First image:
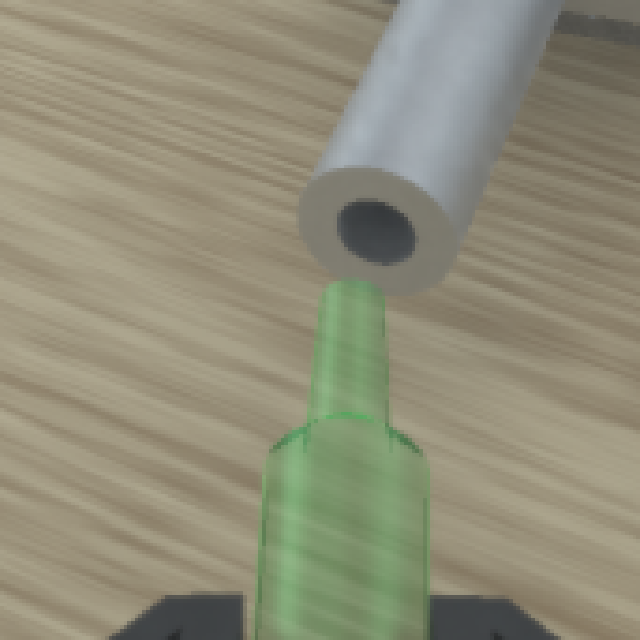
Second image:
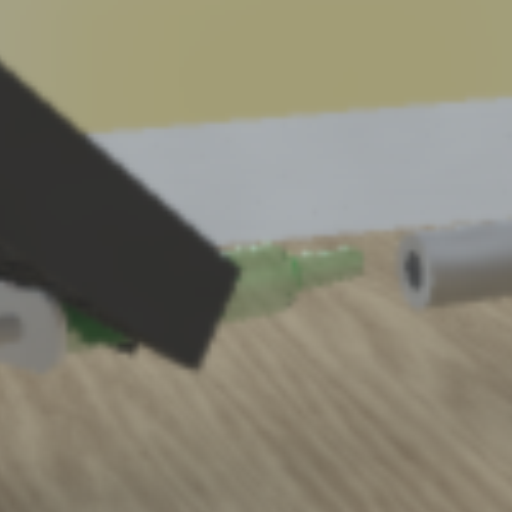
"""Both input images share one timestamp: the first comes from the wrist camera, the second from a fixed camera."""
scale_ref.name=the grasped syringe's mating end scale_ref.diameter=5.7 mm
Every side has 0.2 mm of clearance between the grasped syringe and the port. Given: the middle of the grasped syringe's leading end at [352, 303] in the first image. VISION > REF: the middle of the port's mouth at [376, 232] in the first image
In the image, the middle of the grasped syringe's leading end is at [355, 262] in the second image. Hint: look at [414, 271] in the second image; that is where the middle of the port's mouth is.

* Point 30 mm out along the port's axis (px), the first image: [240, 524]
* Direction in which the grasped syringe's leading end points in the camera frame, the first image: [0.01, -0.66, 0.75]
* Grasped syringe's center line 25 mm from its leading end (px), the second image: [232, 286]
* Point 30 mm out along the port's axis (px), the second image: [240, 294]
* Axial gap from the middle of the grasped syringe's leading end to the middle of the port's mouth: 11 mm
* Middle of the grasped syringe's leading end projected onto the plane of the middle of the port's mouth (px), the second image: [418, 253]
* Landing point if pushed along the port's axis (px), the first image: [397, 205]
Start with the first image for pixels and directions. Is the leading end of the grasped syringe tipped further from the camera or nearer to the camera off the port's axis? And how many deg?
6° further
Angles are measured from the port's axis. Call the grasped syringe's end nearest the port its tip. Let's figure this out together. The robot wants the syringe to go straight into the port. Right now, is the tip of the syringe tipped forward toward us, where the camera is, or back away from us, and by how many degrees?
Back away from us, 6 degrees.
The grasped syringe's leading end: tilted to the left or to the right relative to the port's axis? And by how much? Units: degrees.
15° left
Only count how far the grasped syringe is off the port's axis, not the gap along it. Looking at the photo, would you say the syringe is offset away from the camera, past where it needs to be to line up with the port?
No
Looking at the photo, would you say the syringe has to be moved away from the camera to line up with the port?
Yes
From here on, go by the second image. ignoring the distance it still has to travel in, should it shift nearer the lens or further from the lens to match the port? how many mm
further from the lens, 2 mm
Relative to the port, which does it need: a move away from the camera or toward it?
away
